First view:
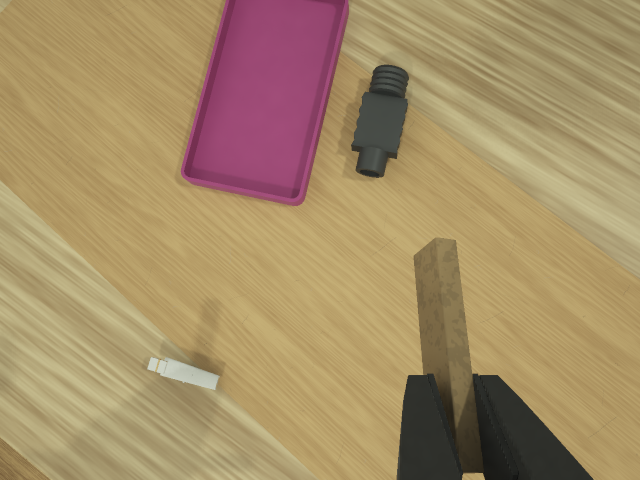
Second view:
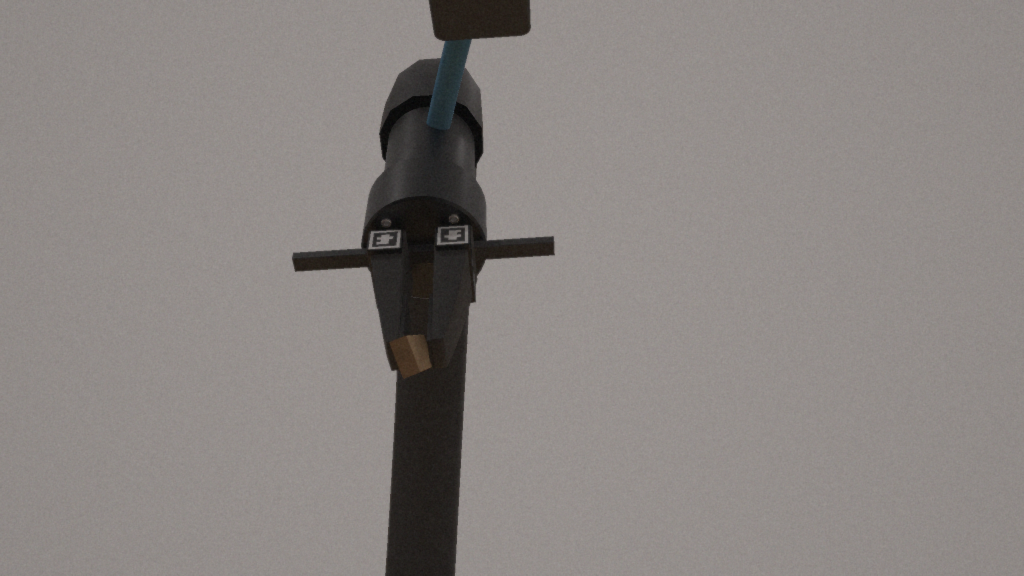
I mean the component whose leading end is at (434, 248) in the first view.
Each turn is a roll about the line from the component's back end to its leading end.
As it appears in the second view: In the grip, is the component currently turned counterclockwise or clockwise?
counterclockwise
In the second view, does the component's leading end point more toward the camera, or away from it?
toward
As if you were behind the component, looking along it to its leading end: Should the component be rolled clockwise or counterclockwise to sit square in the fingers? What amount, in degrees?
counterclockwise, 18°
